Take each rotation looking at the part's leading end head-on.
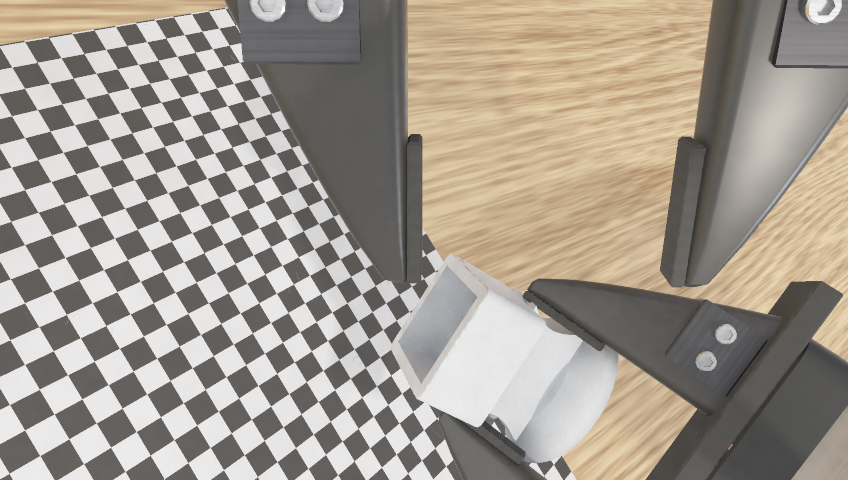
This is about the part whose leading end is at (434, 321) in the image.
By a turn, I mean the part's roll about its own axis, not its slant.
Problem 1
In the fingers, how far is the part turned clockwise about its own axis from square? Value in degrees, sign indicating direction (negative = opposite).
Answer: 0
